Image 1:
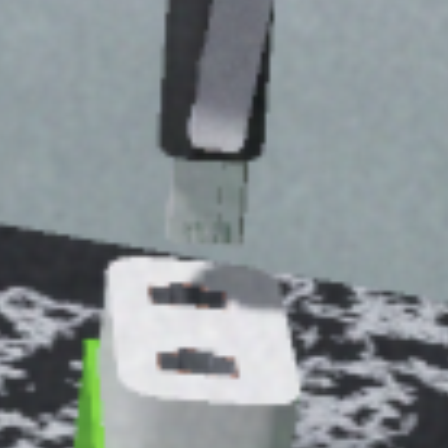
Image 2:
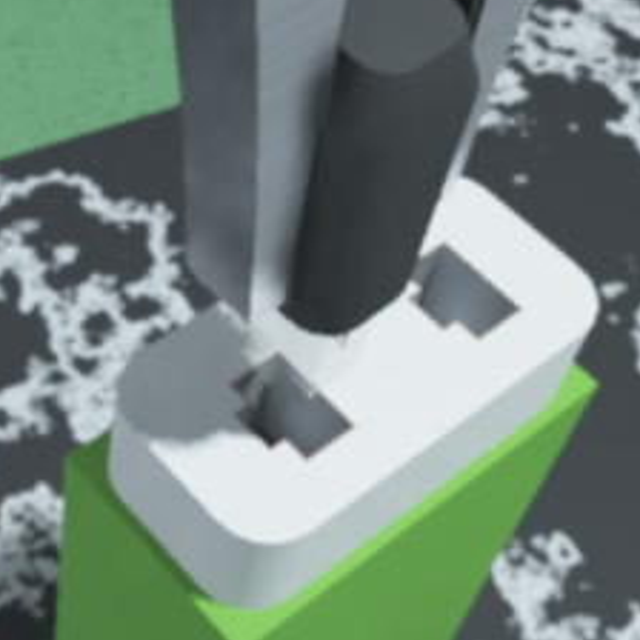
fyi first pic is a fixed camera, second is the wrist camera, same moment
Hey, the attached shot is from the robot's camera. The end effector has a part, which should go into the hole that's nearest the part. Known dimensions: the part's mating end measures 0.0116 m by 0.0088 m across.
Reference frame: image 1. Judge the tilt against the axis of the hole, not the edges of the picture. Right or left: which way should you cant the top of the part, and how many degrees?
Right, 3 degrees
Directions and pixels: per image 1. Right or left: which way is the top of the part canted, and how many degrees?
Left, 3 degrees
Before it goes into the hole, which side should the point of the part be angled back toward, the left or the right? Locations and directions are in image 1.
It should be angled back toward the left.
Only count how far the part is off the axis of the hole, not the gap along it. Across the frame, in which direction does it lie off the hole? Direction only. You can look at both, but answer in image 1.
right
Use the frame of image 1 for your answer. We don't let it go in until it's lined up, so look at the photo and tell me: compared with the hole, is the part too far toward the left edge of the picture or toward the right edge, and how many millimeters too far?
Toward the right edge, 1.5 mm
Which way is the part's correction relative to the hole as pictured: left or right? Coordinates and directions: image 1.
Left
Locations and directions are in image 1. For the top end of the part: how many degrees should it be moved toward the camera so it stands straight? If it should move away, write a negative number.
+3°
